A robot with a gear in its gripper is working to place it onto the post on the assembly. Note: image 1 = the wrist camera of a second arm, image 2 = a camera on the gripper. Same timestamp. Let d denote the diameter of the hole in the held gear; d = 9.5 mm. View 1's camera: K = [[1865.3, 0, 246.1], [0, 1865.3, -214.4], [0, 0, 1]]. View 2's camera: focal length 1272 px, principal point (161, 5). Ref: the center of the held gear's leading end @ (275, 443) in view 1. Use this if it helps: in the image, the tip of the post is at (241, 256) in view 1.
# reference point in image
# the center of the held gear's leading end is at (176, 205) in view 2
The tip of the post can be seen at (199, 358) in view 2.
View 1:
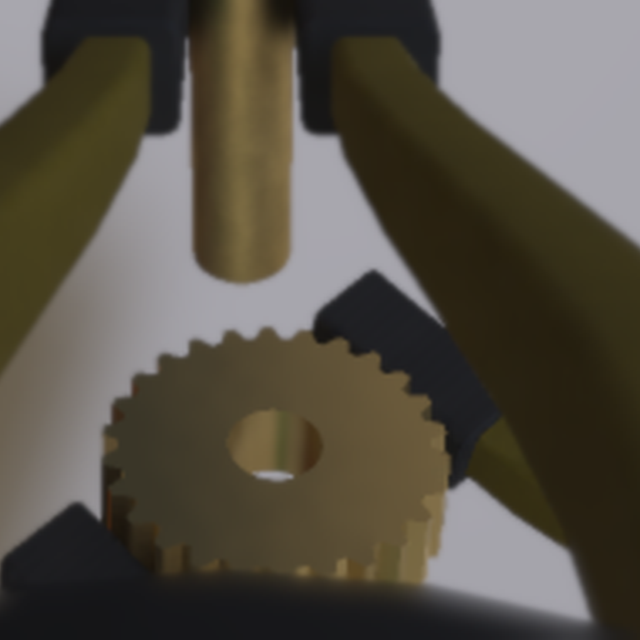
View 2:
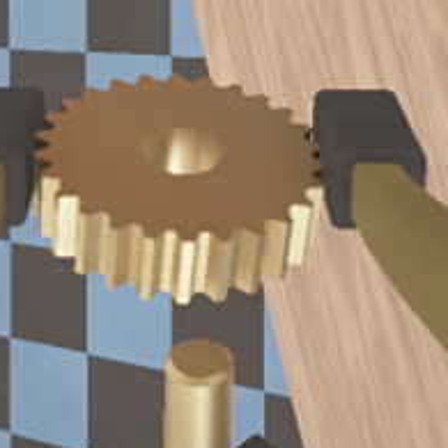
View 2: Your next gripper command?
Tilt the gear's tail end 4° left, pivoting on its leading end. Move the gear 3 mm right and 2 mm to the far side. Then push it straight on.
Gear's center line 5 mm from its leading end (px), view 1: (273, 482)
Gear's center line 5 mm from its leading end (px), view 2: (179, 172)
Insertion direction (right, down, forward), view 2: [0.00, 0.89, 0.45]
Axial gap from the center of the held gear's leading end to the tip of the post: 25 mm
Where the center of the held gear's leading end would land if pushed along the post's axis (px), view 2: (175, 365)
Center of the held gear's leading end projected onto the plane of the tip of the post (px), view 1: (277, 246)
